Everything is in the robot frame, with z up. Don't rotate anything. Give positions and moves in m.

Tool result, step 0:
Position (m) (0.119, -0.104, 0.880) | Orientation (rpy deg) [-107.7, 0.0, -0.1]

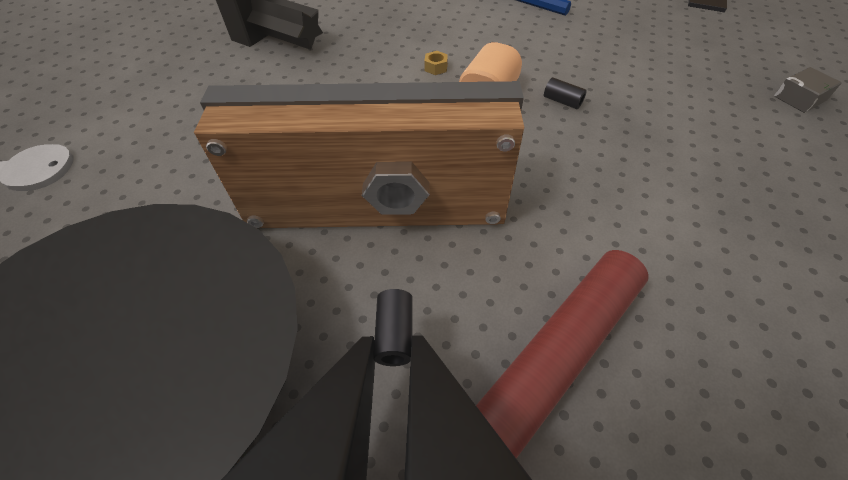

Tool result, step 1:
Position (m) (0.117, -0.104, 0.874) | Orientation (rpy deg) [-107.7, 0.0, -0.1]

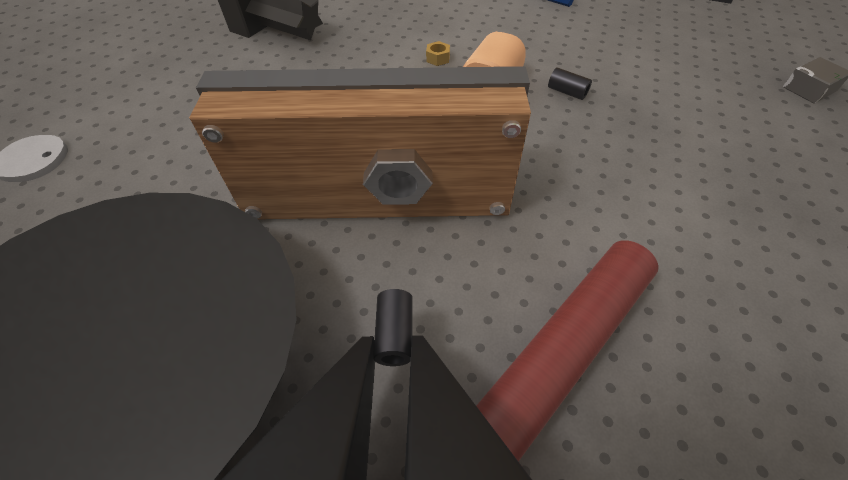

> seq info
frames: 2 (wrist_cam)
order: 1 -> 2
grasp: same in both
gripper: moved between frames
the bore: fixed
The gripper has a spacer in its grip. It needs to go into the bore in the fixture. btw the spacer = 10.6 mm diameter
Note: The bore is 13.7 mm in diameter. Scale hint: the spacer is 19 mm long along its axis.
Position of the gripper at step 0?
(0.119, -0.104, 0.880)
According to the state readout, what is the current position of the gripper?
(0.117, -0.104, 0.874)
